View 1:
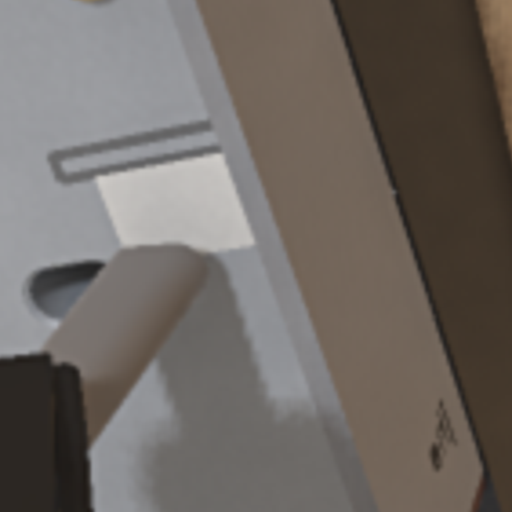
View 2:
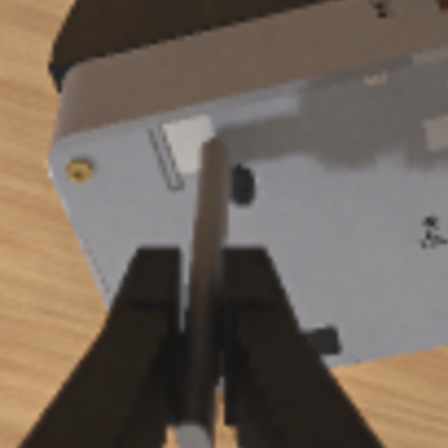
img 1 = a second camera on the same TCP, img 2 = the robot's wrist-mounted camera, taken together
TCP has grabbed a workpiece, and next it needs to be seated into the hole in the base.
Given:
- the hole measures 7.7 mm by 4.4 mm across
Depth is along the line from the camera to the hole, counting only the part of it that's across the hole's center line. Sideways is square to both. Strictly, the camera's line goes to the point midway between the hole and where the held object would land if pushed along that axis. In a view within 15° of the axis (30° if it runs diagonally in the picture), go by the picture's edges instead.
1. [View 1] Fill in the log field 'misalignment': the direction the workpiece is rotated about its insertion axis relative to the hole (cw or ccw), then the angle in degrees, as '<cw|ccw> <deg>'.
cw 4

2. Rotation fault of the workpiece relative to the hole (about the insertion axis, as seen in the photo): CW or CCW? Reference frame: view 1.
CW

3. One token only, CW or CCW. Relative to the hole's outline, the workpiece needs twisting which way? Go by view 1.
CCW

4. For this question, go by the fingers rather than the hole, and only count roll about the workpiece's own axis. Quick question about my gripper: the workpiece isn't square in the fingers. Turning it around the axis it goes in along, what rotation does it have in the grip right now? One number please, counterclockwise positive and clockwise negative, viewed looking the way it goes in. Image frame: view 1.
12°

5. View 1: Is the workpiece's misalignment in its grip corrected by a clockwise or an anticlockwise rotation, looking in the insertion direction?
Clockwise

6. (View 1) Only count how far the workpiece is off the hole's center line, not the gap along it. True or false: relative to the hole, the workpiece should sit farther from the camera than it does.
True

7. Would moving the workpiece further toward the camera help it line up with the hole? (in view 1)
No

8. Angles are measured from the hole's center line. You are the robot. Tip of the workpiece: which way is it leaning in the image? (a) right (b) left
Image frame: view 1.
a

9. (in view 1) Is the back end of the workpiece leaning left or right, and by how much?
Left, 6°

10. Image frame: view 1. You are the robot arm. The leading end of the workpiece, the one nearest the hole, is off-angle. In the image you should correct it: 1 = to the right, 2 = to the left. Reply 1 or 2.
2

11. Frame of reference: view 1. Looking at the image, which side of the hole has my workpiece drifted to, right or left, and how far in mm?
Right, 4.2 mm

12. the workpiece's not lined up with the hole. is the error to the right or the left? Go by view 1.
to the right

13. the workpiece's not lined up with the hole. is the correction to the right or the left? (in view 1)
to the left
